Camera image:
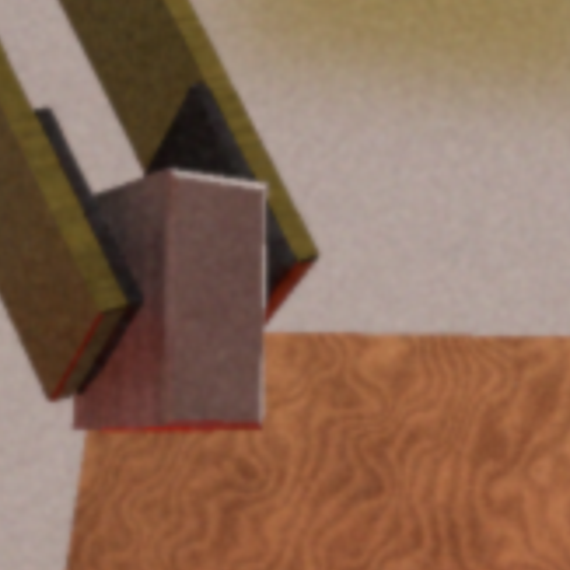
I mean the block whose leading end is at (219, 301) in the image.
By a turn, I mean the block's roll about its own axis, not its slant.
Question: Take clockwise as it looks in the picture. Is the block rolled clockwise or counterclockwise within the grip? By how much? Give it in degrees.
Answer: Clockwise, 18°

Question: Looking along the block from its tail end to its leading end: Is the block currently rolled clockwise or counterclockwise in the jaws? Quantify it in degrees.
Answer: Counterclockwise, 18°

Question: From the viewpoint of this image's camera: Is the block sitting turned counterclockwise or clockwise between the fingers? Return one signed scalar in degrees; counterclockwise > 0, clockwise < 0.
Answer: -18
